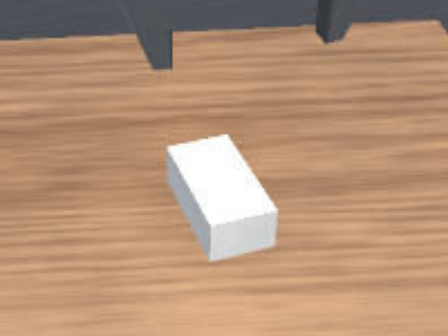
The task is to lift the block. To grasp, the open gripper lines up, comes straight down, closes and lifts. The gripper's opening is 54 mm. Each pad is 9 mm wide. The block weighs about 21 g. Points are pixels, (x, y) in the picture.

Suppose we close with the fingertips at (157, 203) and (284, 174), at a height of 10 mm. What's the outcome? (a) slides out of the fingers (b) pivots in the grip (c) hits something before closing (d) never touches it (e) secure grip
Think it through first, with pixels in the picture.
Way in: clear.
The fingers overlap it by 8 mm from their tips.
Width at the pads: 26 mm
Once gripped, the pads press on it head-on.
Weight: about 21 g
Center of mass: (218, 194), 2 mm horizontally from the middle of where it's gripped
The pads can hold that.
Answer: e
